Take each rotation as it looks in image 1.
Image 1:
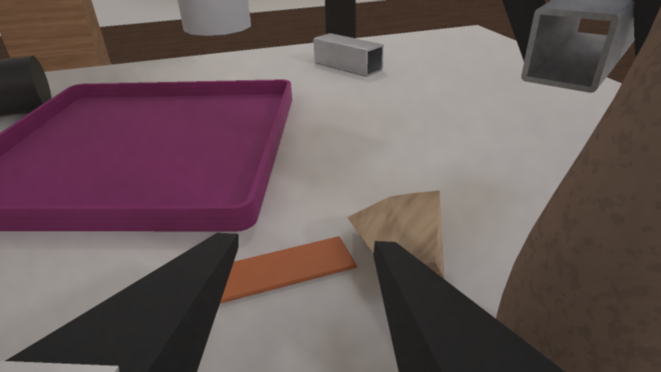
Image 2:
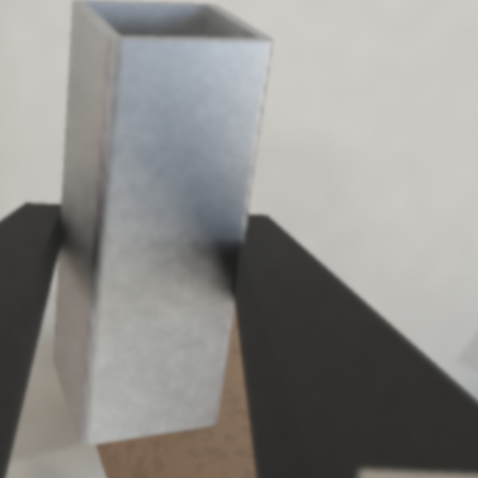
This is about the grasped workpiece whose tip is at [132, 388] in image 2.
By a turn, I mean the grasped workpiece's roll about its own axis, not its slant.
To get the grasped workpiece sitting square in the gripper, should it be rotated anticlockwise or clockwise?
anticlockwise
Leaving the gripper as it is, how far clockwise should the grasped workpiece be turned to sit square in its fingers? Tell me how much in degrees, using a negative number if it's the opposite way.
-19
